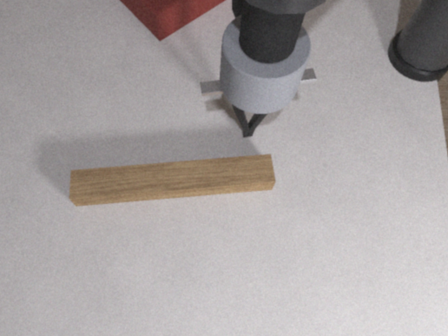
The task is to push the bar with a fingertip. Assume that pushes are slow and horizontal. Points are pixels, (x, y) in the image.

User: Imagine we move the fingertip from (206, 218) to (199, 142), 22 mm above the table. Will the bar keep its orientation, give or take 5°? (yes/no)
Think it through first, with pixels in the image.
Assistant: In the image, it goes mostly up.
The center of mass is at (173, 180).
The push's line passes right of the center of mass.
Pushing up, right of the center of mass, turns it counterclockwise.
Answer: no
